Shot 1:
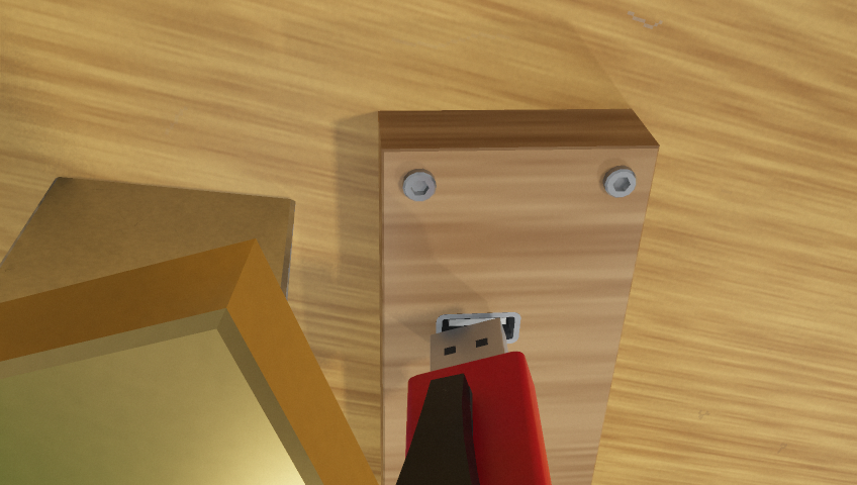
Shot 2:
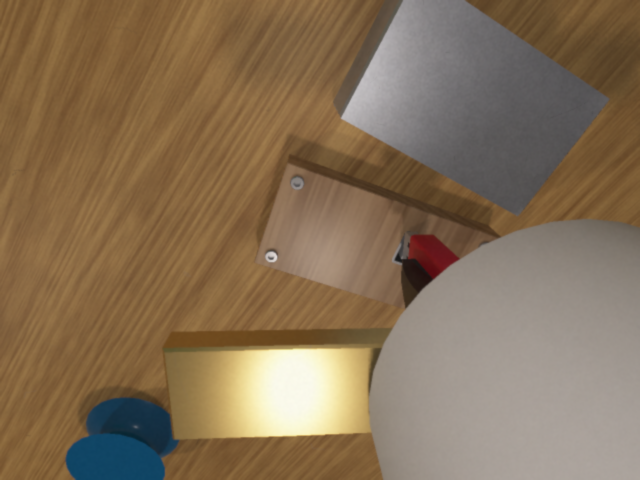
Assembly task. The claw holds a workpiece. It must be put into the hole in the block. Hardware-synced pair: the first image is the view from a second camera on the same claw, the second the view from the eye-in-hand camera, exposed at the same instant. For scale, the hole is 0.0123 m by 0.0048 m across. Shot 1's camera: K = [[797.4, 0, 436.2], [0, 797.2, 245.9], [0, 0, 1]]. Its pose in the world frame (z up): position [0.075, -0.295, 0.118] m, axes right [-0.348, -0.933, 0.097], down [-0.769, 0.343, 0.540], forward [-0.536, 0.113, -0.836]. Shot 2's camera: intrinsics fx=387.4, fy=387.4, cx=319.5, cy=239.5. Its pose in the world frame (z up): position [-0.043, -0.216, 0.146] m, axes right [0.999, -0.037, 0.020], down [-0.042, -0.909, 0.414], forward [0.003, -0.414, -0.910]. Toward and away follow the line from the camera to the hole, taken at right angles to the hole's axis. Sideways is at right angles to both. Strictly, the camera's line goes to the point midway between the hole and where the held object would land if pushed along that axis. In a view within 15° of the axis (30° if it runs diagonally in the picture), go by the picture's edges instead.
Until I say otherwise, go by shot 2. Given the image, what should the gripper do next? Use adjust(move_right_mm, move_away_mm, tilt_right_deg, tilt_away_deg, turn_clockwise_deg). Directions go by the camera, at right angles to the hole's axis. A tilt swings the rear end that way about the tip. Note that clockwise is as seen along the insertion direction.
adjust(-1.4, 1.3, -5, 2, 19)
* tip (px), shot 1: (468, 335)
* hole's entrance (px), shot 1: (478, 329)
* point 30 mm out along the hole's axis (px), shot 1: (508, 466)
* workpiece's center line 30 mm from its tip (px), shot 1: (477, 471)
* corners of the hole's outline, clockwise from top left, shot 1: (442, 319), (515, 316), (512, 338), (441, 341)
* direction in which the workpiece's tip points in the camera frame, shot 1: [-0.01, -0.51, 0.86]
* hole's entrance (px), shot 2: (406, 248)
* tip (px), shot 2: (409, 246)
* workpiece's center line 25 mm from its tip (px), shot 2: (433, 275)
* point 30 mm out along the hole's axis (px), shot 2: (427, 290)
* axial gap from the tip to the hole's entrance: 2 mm
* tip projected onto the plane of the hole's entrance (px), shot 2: (408, 244)
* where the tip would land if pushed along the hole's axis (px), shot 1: (466, 329)
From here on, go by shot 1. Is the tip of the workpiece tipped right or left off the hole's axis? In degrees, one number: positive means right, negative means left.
4.6
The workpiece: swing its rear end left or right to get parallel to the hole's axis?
right
